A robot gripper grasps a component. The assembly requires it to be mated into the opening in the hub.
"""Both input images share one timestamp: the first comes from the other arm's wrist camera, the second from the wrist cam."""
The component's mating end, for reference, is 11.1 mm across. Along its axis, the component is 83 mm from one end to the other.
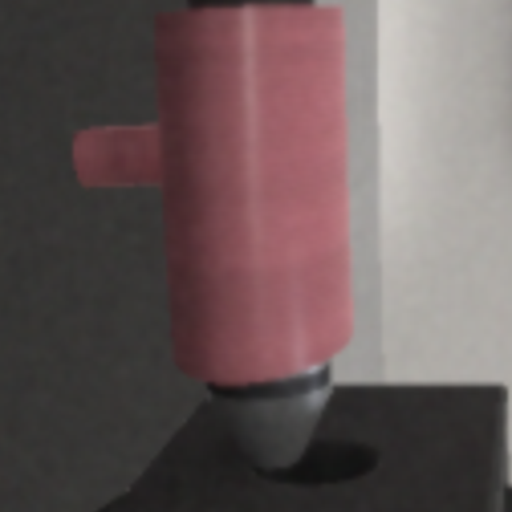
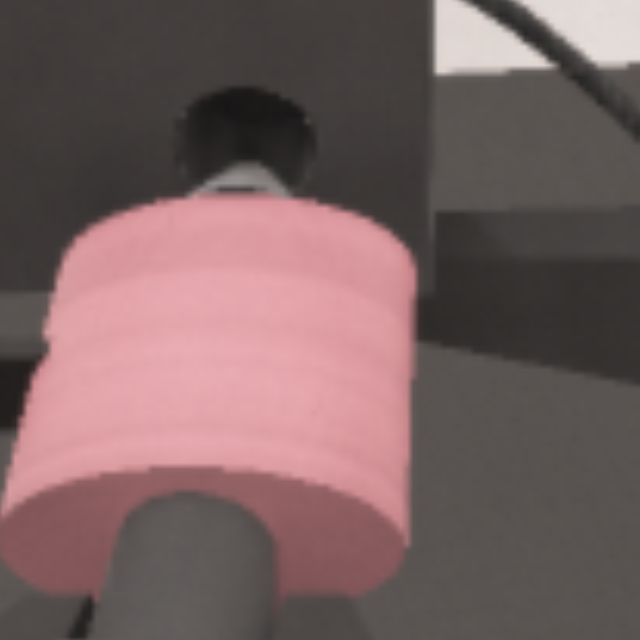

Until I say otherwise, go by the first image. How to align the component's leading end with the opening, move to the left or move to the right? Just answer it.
right
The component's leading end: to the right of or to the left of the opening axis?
left
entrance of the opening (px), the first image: [316, 460]
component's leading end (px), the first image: [274, 459]
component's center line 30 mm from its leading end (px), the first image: [255, 124]
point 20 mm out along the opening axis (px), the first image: [304, 240]
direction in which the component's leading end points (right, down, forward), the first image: [0.00, 0.96, 0.27]
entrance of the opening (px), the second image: [246, 147]
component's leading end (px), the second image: [249, 186]
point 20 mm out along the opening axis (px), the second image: [220, 308]
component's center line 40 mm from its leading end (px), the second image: [196, 550]
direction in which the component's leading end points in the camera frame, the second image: [0.01, -0.68, 0.74]
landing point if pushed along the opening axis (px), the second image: [249, 185]
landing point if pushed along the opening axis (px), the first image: [274, 460]
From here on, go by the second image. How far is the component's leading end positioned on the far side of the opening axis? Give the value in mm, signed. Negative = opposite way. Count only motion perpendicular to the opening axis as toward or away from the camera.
3.8
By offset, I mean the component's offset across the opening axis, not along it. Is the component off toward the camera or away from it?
away
